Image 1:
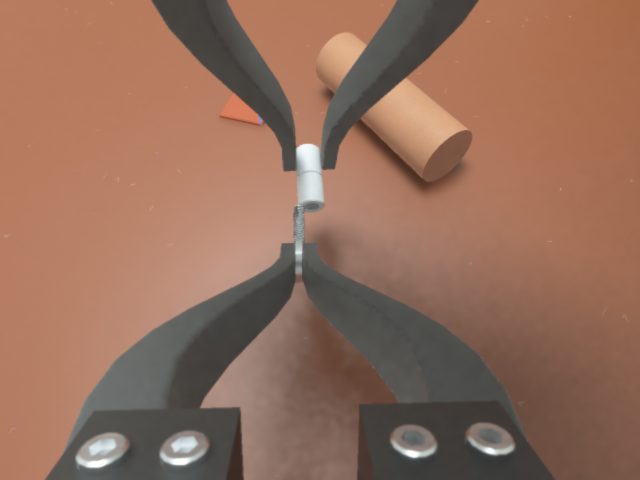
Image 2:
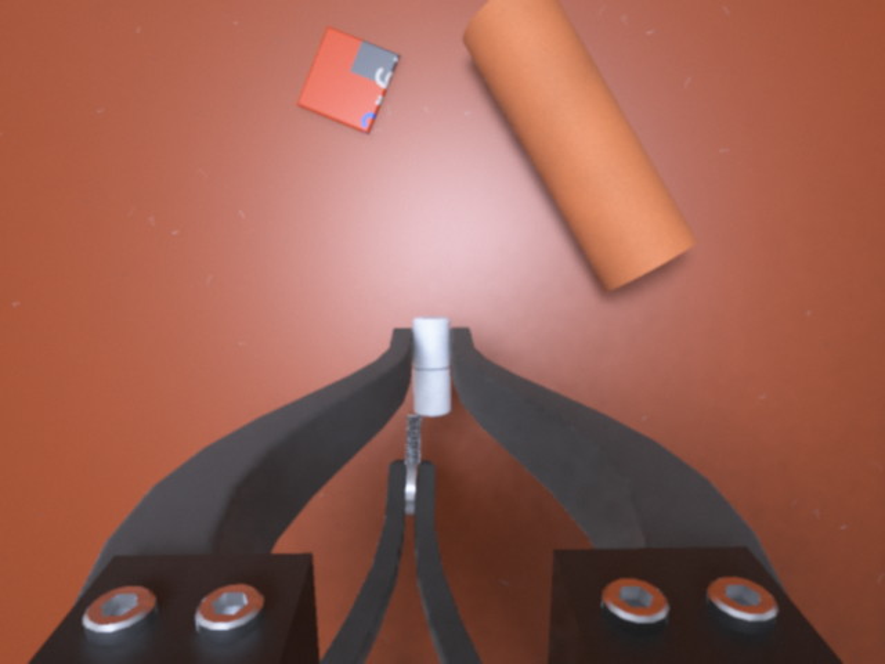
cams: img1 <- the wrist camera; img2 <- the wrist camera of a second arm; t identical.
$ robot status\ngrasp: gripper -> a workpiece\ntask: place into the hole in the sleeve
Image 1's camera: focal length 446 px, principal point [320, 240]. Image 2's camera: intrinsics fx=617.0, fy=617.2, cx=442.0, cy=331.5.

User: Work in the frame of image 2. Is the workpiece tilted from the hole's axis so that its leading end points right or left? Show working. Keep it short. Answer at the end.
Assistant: Leading end at [414, 413]
20 mm back along its center line: [411, 488]
If it were straight, that would be at [415, 488]
The difference has a component of 3.7 px left
At about 3.89 px/mm, that's 3.7 / 3.89 = 1.0 mm
Its tail end leans asin(1.0 / 20) = 3° that way, so its leading end points right
=> right
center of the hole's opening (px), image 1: [311, 206]
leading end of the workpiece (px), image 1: [298, 207]
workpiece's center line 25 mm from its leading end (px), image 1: [299, 275]
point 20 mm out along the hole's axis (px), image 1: [315, 259]
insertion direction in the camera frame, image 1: [-0.07, -0.91, 0.41]
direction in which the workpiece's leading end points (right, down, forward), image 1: [-0.03, -0.91, 0.40]
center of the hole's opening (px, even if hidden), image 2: [432, 411]
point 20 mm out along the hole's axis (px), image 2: [432, 486]
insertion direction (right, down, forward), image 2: [-0.01, -0.99, -0.14]
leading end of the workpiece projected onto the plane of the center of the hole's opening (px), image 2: [414, 412]
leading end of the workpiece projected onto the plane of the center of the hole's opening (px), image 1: [298, 206]
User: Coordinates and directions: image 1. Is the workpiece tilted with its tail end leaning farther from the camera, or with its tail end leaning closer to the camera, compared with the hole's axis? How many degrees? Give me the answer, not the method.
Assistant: farther, 1°
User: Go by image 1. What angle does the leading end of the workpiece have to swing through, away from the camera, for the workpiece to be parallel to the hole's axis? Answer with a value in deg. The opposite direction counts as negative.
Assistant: 1
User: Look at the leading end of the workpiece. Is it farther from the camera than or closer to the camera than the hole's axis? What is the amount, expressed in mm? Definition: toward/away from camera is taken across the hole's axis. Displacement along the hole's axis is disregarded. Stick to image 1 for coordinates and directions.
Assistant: closer, 0.8 mm
